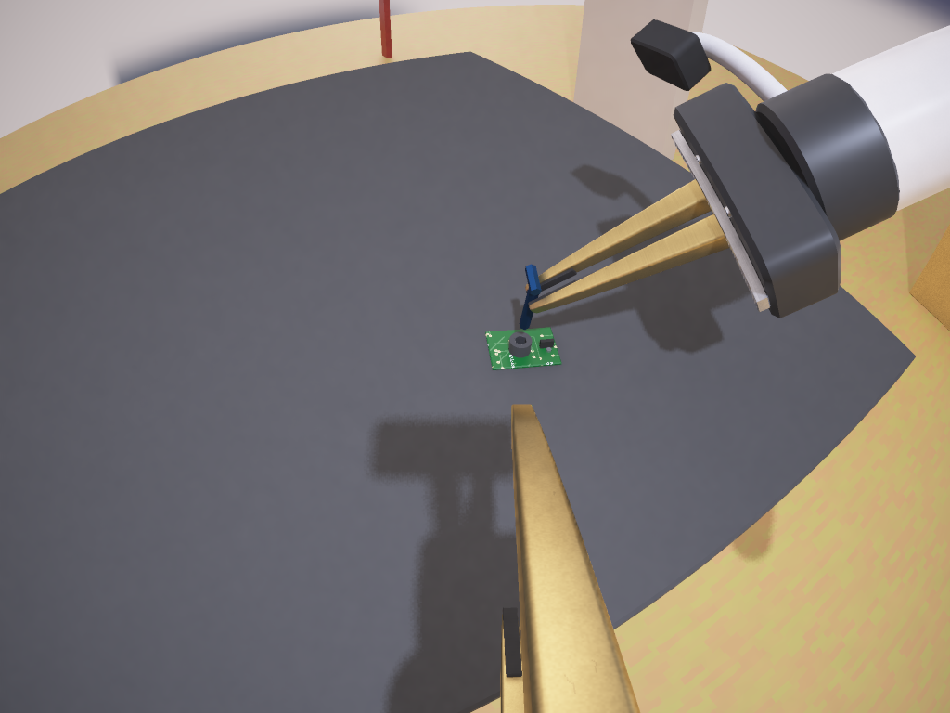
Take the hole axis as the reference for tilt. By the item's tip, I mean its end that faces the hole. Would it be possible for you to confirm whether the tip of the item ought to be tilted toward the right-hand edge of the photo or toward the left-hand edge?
It ought to be tilted toward the right-hand edge.
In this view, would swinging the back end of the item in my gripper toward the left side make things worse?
No
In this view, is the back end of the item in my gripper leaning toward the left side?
No
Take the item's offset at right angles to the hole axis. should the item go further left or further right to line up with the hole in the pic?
further left
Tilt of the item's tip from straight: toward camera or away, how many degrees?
Away, 12°
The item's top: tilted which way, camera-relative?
Toward the camera.
